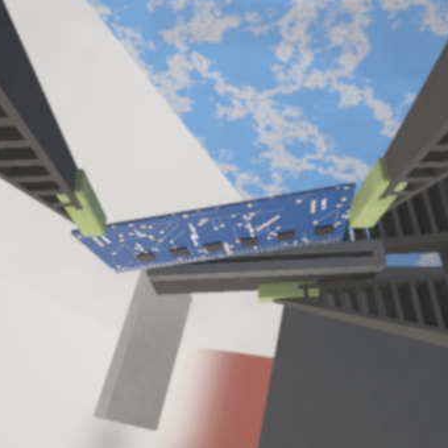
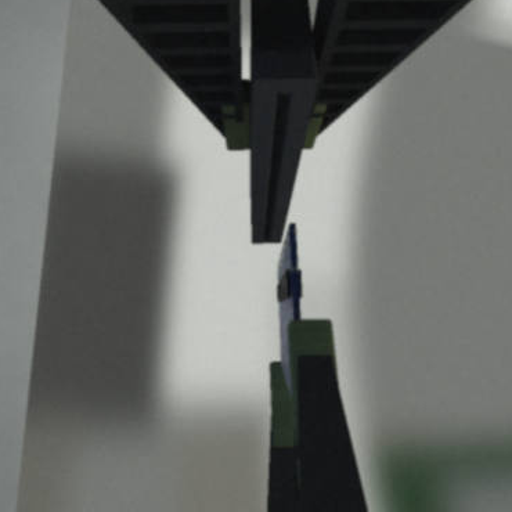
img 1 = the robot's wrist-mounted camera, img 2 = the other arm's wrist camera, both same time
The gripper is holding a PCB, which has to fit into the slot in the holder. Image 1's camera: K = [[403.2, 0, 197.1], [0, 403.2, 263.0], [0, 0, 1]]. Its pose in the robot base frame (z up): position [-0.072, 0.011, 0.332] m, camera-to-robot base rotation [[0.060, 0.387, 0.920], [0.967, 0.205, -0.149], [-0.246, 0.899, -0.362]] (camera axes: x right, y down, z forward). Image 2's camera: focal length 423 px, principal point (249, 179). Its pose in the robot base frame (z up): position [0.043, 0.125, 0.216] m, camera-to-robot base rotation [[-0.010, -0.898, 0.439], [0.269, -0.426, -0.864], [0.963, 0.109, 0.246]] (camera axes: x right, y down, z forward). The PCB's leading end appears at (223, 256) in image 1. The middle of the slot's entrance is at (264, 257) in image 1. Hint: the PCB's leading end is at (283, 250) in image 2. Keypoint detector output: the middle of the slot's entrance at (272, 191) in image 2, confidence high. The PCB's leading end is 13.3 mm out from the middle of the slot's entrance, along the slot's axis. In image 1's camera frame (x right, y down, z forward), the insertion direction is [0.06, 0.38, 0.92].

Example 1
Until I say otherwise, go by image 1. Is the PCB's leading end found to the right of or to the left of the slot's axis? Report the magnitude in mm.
Left, 17.6 mm
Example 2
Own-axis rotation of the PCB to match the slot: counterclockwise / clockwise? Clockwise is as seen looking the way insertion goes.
Clockwise
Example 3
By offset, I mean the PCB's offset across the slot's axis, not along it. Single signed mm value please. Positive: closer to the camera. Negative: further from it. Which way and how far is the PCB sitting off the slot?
7.1
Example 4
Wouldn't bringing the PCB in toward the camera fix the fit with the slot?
No
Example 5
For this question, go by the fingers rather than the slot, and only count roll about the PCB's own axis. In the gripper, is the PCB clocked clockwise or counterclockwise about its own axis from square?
Counterclockwise
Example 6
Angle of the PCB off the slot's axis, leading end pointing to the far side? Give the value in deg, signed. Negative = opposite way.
1
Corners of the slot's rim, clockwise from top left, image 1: (160, 259), (370, 249), (371, 255), (160, 265)
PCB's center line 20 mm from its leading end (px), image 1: (215, 235)
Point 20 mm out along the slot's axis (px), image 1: (268, 238)
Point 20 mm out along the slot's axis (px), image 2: (275, 254)
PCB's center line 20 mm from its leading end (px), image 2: (286, 312)
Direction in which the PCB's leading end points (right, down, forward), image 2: [-0.02, -0.96, 0.29]
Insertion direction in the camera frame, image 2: [-0.02, -0.90, 0.44]
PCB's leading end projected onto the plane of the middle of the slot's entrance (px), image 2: (281, 213)
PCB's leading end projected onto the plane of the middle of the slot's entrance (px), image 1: (223, 267)
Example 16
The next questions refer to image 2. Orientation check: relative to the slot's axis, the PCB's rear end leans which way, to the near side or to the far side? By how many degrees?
Far side, 9 degrees
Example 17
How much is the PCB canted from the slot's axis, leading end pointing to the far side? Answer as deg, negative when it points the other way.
-9
